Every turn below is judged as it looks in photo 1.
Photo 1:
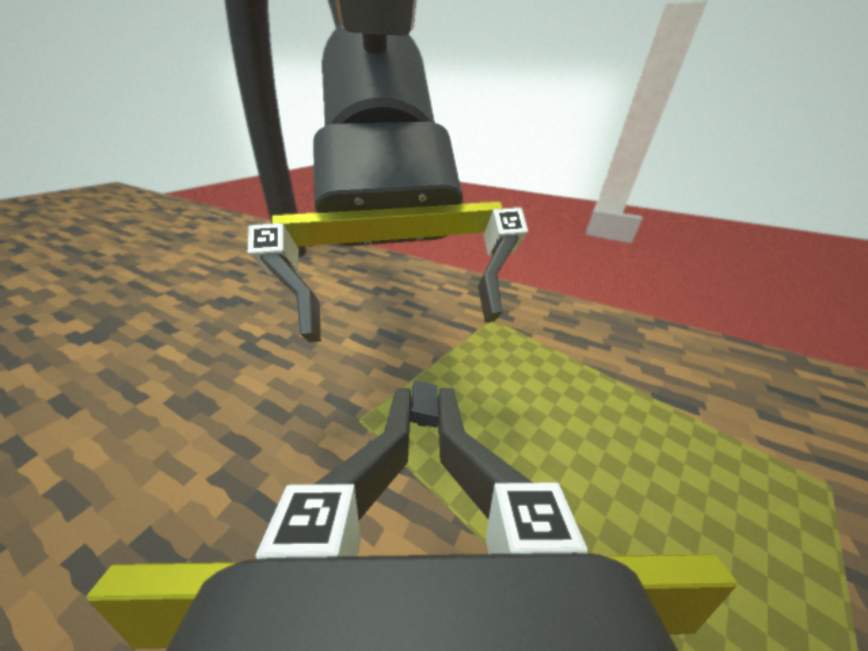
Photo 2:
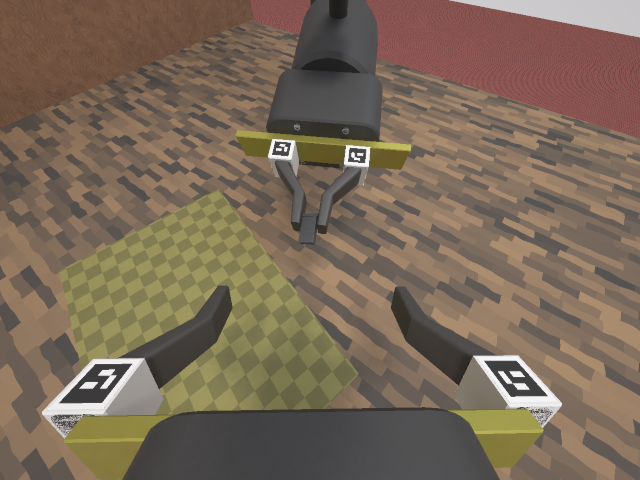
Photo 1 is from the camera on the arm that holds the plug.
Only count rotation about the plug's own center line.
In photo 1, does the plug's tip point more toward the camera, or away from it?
Away
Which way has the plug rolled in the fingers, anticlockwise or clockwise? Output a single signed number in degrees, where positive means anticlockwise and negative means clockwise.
-15.9
